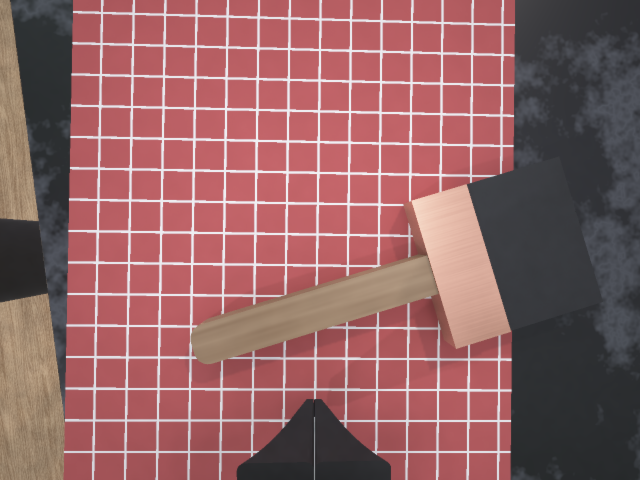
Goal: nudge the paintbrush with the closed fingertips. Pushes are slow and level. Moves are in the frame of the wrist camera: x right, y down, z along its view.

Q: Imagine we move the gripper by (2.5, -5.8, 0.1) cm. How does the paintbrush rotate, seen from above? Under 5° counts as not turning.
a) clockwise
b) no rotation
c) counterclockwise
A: a
